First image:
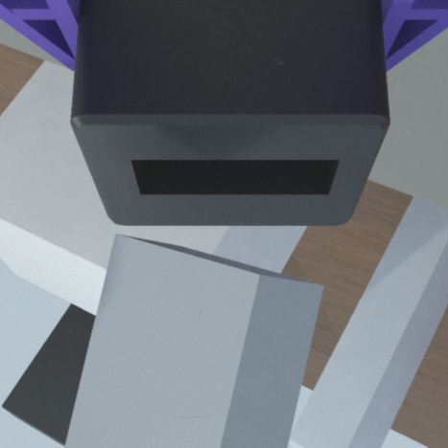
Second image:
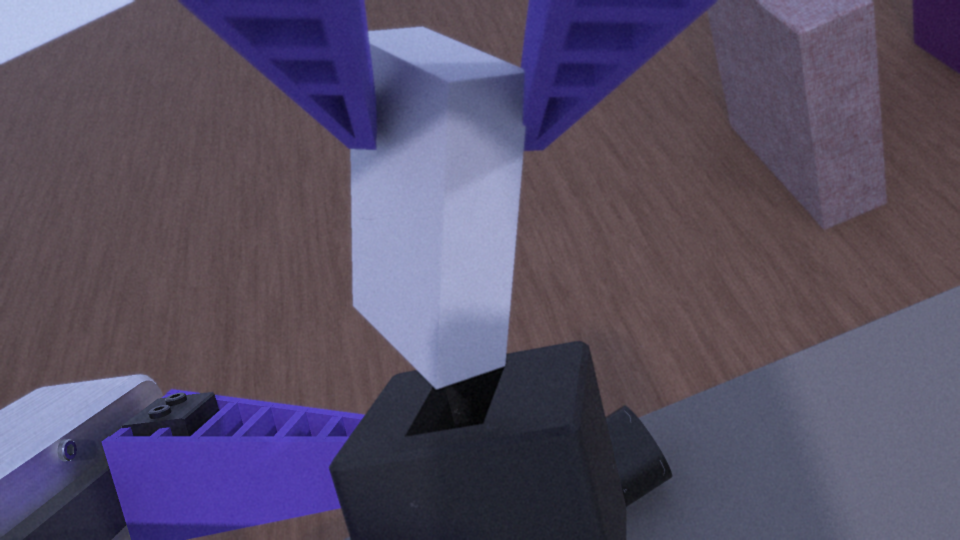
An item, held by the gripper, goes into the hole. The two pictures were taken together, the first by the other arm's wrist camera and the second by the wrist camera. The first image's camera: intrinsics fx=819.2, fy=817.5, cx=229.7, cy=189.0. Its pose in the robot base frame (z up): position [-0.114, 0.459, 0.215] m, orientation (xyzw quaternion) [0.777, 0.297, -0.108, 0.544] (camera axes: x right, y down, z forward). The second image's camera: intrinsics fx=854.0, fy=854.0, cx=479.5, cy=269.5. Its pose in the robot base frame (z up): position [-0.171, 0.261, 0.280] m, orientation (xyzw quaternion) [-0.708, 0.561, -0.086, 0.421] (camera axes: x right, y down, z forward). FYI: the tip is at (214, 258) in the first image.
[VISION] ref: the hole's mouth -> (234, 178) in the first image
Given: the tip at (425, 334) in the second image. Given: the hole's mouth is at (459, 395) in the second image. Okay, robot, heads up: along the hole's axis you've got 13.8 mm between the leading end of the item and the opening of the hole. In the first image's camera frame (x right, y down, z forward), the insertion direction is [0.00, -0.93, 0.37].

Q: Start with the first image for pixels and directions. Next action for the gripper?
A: Swing the item's back end 13° to the right and 20° nearer to the camera, pivoting on its tip. Roll it 42° clockwise, as seen from its back end. Shift the item 3 mm to the right and 2 mm further from the camera. Then push it straight in.
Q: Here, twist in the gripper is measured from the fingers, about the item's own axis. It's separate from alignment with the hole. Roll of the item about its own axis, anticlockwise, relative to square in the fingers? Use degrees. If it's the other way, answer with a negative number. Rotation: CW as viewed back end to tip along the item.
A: +32
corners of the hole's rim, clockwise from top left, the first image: (130, 159), (339, 159), (328, 194), (140, 194)
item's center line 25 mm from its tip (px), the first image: (175, 425)
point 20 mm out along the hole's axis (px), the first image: (235, 303)
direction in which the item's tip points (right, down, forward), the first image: [0.23, -0.97, 0.04]
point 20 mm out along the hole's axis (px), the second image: (433, 294)
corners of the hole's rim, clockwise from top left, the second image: (440, 372), (507, 360), (483, 424), (404, 437)
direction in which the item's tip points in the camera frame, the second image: [-0.06, 0.88, 0.47]
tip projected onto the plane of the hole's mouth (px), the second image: (444, 404)
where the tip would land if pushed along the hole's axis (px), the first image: (215, 171)
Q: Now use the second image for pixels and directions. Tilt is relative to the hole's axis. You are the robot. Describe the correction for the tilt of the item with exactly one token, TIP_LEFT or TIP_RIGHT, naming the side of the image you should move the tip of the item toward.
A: TIP_RIGHT
